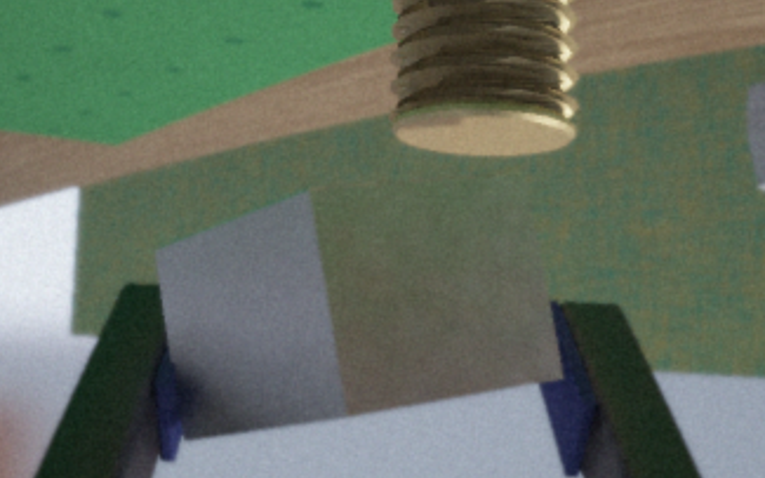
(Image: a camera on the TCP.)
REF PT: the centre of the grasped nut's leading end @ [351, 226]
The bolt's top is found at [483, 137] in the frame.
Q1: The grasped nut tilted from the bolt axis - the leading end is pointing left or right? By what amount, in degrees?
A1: Left, 12°
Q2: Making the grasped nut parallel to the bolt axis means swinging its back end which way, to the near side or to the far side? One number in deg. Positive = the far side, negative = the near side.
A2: +3
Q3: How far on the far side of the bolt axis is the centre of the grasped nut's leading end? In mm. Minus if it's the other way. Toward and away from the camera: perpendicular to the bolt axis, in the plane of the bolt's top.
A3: -10.8
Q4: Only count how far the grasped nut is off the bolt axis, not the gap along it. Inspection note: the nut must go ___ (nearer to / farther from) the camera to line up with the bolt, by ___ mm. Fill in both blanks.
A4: Farther from, 10.8 mm
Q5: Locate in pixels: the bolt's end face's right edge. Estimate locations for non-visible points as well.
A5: [569, 141]
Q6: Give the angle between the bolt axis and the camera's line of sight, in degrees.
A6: 77°
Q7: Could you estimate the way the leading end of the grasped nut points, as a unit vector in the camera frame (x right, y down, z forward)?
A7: [-0.16, -0.98, 0.08]
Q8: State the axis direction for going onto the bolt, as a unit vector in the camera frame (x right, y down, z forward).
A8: [0.04, -1.00, 0.00]
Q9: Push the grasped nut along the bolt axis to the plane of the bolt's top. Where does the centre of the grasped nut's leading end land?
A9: [356, 112]
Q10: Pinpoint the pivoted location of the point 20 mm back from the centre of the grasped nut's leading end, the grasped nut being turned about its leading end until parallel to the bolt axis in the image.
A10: [344, 406]
